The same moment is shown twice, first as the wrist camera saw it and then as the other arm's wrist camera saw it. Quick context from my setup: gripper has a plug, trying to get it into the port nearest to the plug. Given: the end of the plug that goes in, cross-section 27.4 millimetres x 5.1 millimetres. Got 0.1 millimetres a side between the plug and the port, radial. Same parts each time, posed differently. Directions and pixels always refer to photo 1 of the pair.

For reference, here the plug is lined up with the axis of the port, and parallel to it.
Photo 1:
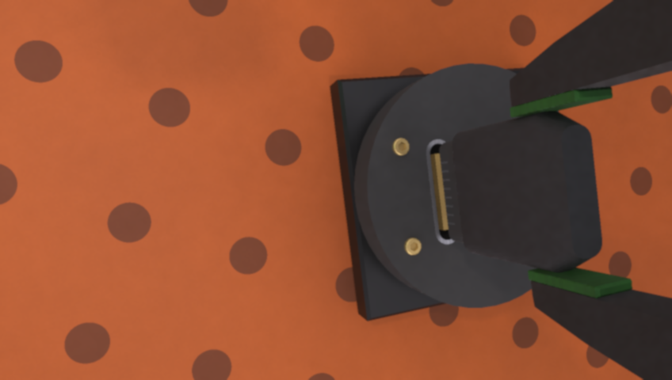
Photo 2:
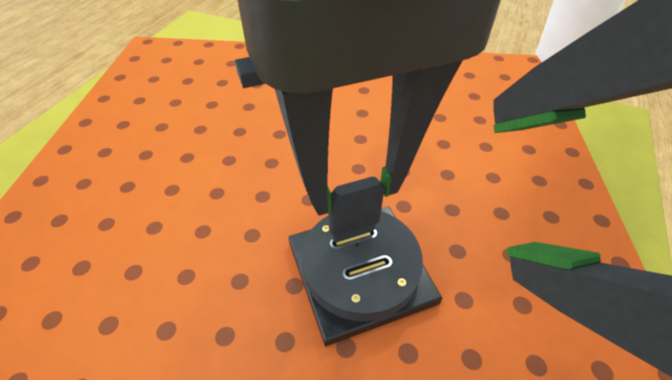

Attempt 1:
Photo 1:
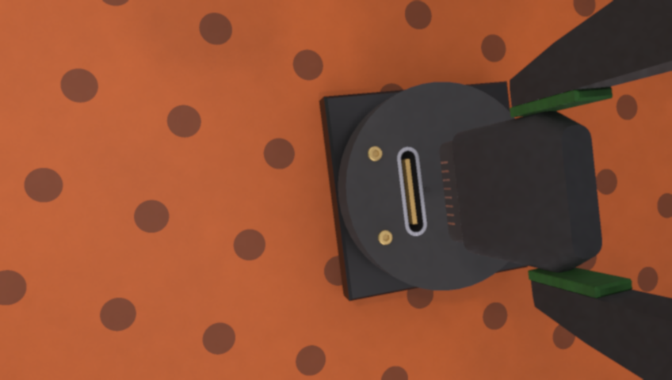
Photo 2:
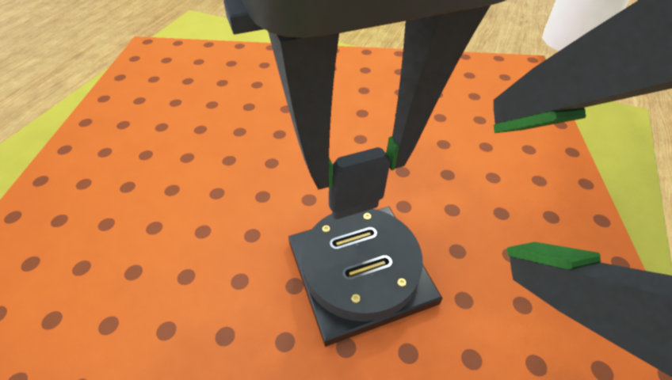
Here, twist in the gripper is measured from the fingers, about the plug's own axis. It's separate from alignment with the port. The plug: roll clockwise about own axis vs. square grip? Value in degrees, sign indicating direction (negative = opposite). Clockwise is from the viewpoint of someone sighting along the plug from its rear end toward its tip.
0

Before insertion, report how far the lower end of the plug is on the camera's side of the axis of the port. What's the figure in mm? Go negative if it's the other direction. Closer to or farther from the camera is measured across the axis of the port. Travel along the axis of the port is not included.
+0.1
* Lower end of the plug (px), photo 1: (451,191)
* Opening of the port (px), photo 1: (412,191)
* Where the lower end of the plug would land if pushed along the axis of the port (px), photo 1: (411,191)
